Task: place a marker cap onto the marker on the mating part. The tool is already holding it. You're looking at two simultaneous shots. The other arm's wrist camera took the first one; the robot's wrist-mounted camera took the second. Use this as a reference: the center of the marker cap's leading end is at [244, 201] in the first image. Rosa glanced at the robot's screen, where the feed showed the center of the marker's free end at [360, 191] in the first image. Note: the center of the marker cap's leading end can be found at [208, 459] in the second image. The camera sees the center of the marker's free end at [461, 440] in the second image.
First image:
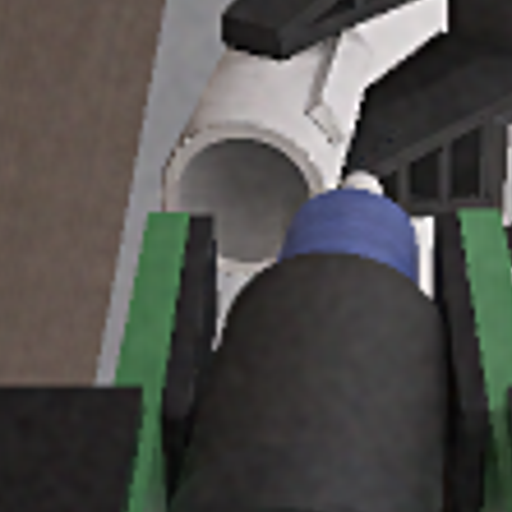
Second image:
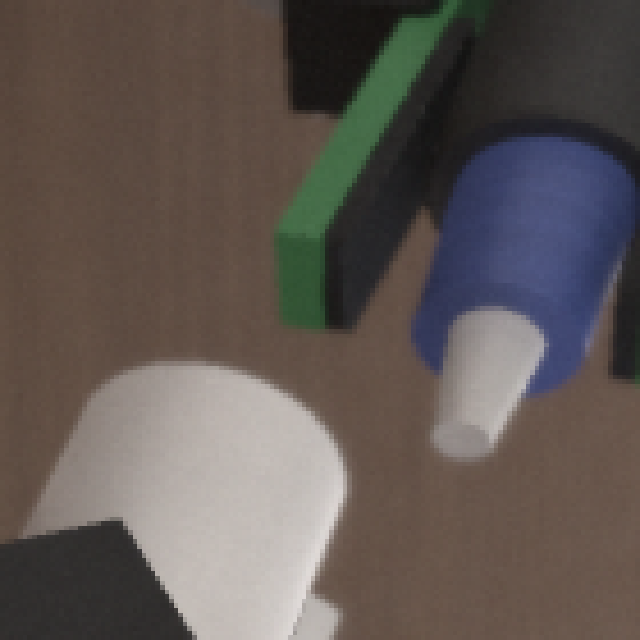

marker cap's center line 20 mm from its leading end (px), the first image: [271, 131]
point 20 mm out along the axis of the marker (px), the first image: [375, 104]
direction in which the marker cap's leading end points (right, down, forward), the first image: [-0.12, 0.46, -0.88]
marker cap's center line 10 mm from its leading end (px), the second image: [165, 557]
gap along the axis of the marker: 13.5 mm
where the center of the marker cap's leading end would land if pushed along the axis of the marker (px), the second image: [264, 330]
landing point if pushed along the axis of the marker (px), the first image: [225, 265]

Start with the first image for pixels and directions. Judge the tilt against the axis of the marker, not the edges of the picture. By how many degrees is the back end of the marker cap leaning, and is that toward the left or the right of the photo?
1.7°, toward the right.

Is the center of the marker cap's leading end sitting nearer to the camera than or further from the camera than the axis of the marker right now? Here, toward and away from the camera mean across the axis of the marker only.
further

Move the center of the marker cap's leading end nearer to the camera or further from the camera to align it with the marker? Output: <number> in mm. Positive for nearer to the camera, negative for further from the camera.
11.8

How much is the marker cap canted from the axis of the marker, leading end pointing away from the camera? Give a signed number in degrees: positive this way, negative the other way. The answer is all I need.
-3.2

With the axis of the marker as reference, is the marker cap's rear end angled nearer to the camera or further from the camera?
further
